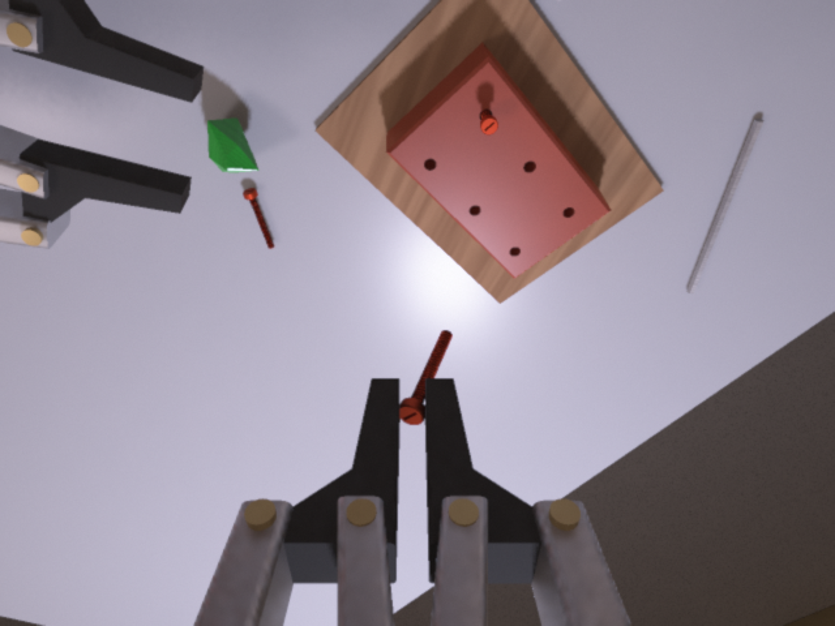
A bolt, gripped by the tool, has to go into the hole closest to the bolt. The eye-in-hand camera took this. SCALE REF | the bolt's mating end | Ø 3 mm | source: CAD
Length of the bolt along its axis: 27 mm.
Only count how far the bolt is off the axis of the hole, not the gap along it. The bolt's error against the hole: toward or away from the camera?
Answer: Away
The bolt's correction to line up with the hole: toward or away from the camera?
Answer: Toward
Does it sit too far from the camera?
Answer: Yes.
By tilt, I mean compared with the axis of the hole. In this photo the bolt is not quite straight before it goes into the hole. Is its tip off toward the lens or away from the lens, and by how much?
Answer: Away from the lens, 3°
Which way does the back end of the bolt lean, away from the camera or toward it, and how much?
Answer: Toward the camera, 3 degrees.
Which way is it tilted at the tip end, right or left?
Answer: right
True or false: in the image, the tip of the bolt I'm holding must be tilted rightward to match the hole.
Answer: False
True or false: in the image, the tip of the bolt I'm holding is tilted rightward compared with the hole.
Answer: True
